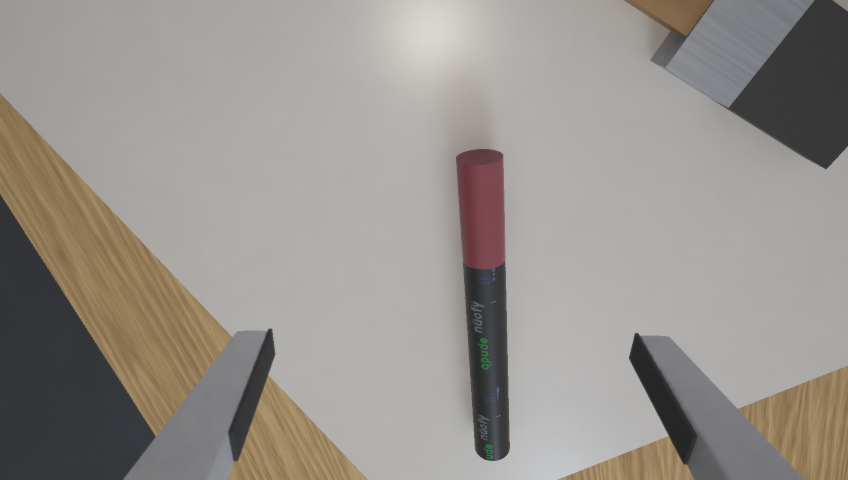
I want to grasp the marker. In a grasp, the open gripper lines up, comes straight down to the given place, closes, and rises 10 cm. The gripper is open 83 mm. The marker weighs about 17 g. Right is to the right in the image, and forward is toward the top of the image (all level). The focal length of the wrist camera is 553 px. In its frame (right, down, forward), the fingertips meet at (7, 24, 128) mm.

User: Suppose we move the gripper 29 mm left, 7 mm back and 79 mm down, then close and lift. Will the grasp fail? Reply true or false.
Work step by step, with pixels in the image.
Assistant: Open fingertips: (245, 221) and (474, 225)
Their height above the table: 7 mm
Way in: a finger hits the marker at (485, 244).
Answer: true

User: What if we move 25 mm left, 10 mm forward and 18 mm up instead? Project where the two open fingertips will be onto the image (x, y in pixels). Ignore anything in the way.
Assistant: (116, 357) and (543, 362)

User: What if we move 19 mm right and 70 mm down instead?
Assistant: (376, 212) and (616, 216)
